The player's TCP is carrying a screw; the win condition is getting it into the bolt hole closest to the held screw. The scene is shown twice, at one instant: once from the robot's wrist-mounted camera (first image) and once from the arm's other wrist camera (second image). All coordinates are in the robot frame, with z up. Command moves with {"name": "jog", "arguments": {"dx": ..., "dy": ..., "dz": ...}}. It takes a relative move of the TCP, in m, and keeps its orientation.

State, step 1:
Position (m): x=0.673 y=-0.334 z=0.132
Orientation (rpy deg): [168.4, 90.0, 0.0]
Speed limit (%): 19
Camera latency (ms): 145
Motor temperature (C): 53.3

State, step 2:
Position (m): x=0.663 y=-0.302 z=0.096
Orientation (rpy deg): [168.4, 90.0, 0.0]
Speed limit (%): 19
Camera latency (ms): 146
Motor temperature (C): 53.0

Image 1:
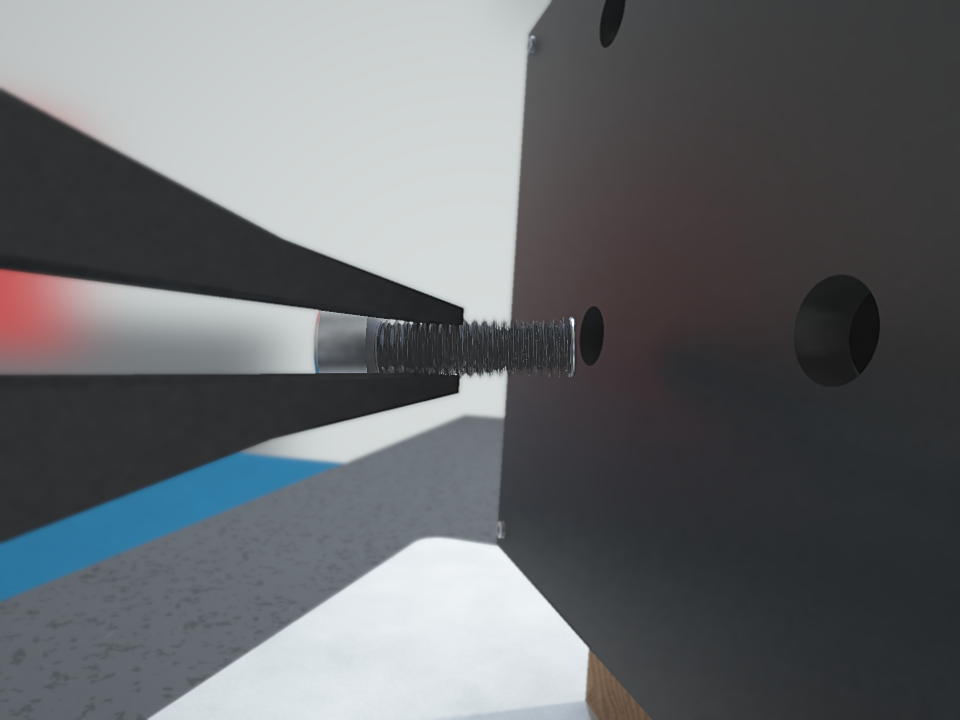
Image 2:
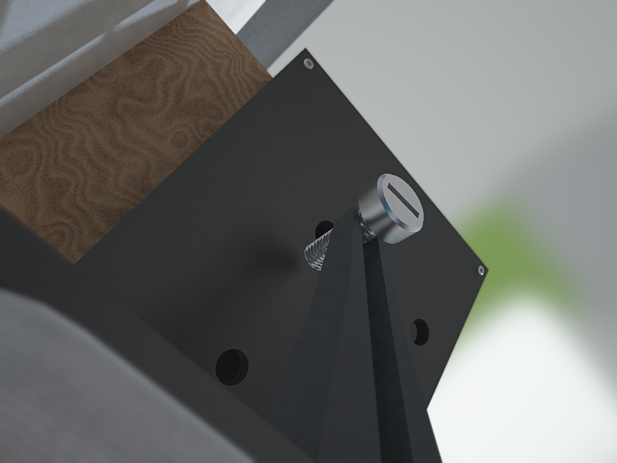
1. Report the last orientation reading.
[168.4, 90.0, 0.0]
